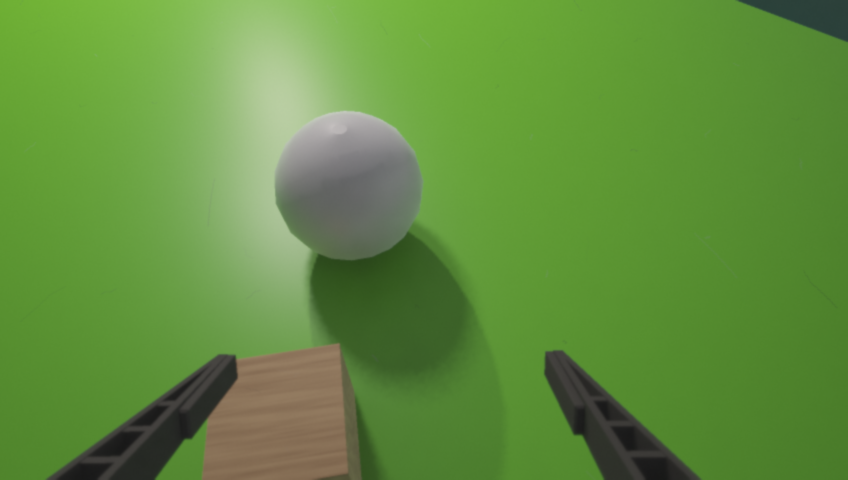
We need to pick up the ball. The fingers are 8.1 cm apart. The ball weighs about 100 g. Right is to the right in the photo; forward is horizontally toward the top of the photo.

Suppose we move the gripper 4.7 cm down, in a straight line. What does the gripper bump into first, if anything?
The cube

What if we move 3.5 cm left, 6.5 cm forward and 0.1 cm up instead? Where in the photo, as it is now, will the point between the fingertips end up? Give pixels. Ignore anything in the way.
(295, 186)

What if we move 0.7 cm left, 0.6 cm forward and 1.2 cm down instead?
(368, 363)

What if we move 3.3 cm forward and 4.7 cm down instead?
(402, 333)
